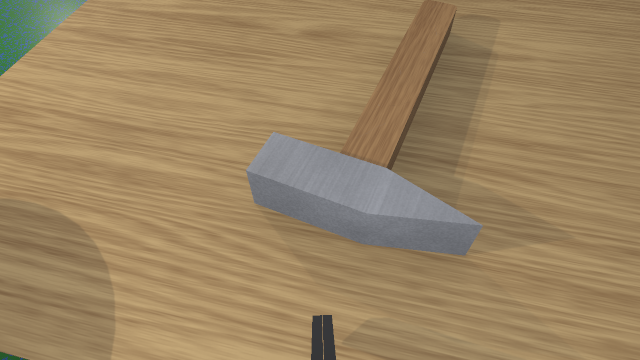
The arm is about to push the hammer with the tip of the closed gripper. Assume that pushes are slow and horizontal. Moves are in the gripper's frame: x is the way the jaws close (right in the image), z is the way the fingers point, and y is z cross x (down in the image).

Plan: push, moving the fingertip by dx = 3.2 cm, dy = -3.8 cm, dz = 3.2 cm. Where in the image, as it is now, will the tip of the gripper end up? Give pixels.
(393, 205)

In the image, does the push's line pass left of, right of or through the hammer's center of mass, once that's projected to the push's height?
Right of it

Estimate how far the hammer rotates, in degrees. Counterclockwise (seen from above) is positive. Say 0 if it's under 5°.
23

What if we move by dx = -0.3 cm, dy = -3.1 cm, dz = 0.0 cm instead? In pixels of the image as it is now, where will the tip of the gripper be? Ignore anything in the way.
(310, 240)

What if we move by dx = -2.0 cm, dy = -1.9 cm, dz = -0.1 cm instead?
(261, 278)
